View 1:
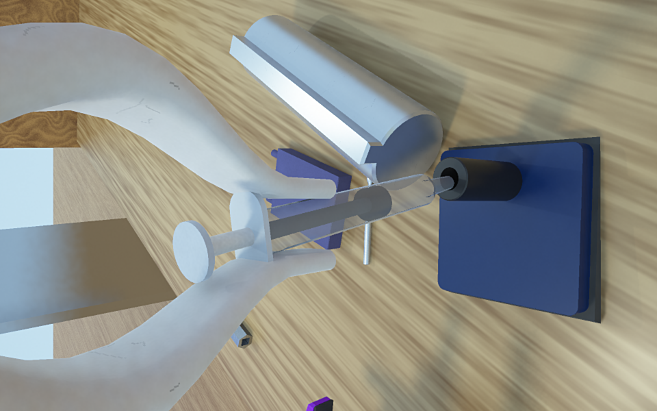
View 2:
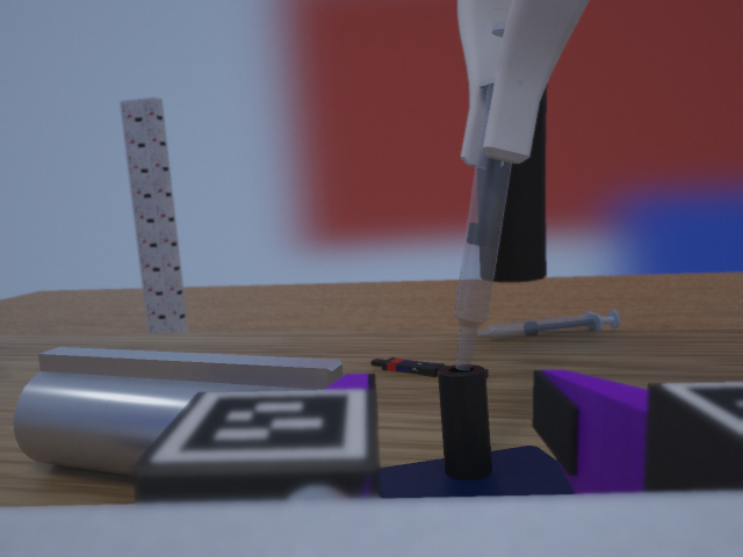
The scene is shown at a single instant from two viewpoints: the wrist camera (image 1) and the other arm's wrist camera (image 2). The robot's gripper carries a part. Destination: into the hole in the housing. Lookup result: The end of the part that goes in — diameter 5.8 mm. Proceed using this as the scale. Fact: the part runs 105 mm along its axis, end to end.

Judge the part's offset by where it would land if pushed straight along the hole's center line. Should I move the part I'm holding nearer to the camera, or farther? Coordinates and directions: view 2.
I should move it farther.

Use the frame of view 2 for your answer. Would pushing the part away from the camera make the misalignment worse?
No

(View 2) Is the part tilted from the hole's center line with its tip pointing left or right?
left

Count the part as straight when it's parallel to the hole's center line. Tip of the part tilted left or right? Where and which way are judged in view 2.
Left

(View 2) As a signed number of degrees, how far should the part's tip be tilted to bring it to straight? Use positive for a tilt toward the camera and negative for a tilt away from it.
+6°

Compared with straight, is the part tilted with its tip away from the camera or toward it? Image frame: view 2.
It's tilted with its tip away from the camera.
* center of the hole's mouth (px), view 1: (449, 178)
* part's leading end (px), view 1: (447, 182)
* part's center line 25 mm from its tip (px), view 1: (408, 193)
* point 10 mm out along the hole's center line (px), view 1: (430, 178)
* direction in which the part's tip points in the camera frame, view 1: [0.67, -0.17, 0.72]
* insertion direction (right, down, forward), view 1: [0.79, 0.00, 0.61]
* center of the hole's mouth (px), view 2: (461, 369)
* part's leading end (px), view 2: (462, 368)
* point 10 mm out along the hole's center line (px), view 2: (459, 339)
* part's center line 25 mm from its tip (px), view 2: (474, 293)
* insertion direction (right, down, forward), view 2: [0.08, 0.99, 0.07]
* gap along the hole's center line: 1 mm
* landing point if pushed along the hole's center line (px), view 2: (463, 370)
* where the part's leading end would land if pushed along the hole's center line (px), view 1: (449, 182)

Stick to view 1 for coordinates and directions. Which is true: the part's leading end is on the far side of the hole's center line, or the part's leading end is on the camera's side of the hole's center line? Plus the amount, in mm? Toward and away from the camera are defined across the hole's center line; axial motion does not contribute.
0 mm

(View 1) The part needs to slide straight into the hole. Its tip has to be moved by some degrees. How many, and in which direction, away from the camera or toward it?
10 degrees, toward the camera.

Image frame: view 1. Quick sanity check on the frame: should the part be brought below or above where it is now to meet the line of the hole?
Above
